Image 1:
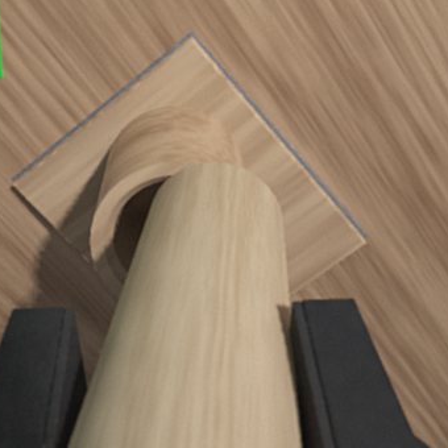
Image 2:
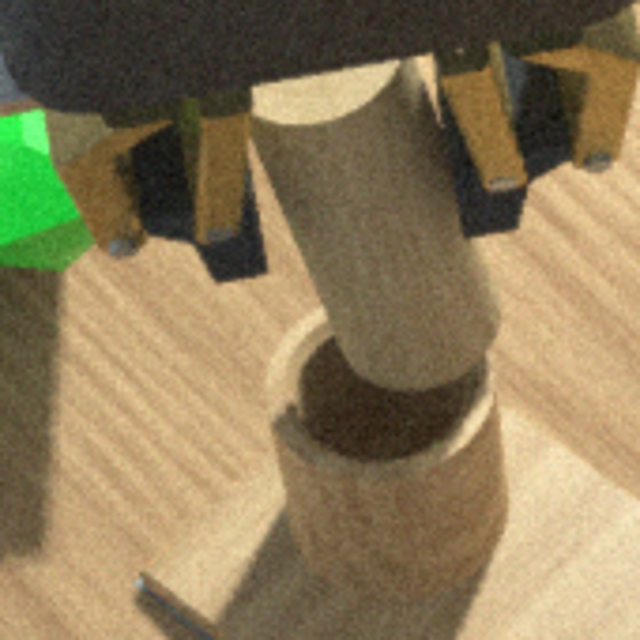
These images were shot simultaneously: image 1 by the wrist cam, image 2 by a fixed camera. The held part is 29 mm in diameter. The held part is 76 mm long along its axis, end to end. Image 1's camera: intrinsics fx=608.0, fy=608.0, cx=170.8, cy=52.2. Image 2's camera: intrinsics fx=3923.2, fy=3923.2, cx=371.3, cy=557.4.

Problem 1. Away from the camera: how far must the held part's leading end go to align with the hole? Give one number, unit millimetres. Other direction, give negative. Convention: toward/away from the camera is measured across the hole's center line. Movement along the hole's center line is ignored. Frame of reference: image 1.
7.3

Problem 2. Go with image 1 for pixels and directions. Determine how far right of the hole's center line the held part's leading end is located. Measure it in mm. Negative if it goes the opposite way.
9.1

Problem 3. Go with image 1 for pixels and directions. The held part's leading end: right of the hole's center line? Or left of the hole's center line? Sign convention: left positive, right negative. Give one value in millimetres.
-9.1

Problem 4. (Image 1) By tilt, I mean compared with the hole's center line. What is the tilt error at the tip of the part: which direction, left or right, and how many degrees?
Right, 8°

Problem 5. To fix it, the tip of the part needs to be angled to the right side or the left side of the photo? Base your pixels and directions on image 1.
It needs to be angled to the left side.
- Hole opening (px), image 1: [176, 242]
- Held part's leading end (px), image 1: [215, 223]
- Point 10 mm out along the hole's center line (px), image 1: [177, 267]
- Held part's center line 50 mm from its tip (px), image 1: [192, 409]
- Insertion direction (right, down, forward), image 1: [0.00, -0.24, 0.97]
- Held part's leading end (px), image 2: [420, 319]
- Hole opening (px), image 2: [379, 383]
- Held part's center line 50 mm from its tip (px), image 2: [352, 147]
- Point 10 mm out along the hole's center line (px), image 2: [374, 349]
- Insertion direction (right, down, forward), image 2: [0.09, 0.54, 0.84]
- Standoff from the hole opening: 5.7 mm
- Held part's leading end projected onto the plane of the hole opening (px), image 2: [422, 338]
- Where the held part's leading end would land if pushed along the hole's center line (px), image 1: [213, 210]
